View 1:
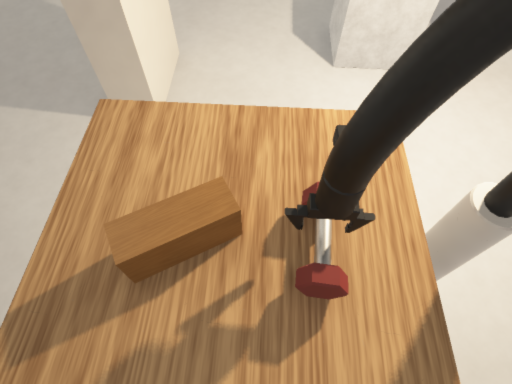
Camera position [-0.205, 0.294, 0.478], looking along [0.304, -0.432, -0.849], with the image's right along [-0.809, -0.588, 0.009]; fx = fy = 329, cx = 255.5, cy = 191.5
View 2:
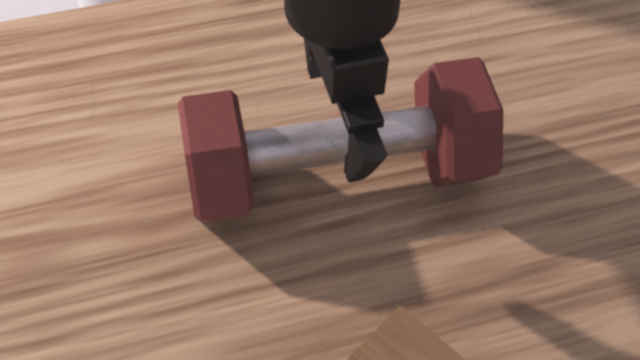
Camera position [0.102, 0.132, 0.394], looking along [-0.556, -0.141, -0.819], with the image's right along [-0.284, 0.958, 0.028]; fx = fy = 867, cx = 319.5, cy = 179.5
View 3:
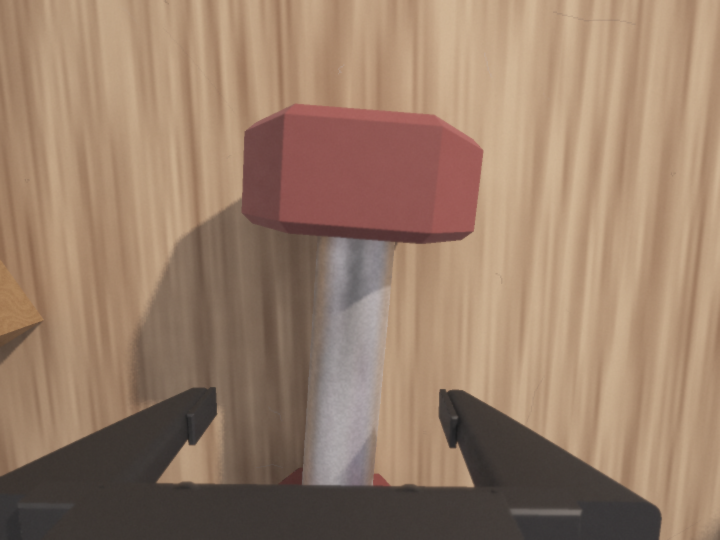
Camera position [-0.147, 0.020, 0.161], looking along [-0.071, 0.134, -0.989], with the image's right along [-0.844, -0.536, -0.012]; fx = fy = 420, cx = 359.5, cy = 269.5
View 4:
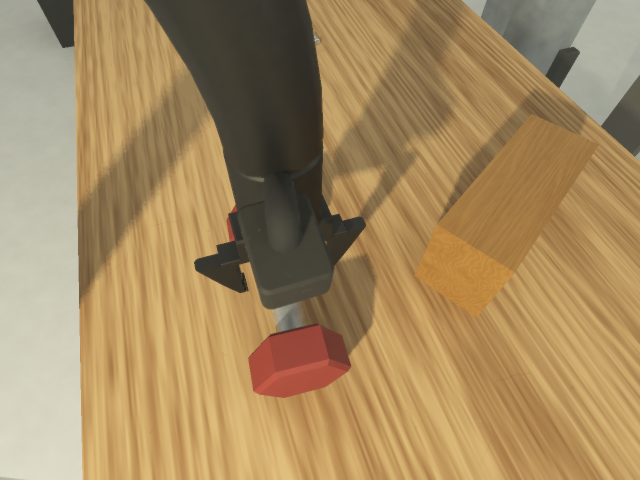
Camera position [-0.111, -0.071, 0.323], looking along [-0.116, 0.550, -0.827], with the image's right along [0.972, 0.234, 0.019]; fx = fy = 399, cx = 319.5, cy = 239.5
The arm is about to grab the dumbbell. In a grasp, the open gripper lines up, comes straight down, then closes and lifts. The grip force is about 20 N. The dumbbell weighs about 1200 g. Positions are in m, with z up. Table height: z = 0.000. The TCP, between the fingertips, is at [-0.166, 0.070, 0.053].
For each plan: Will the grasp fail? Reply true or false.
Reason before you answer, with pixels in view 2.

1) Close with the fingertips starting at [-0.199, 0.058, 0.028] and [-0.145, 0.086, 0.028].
Open fingertips: [327, 101] and [349, 191]
Their height above the table: 0.028 m
Way in: clear.
The fingers overlap it by 0.015 m from their tips.
Width at the pads: 0.023 m
Once gripped, the pads press on it head-on.
Weight: about 1200 g
Center of mass: [338, 140], 0.002 m horizontally from the middle of where it's gripped
The pads can hold that.
Answer: false
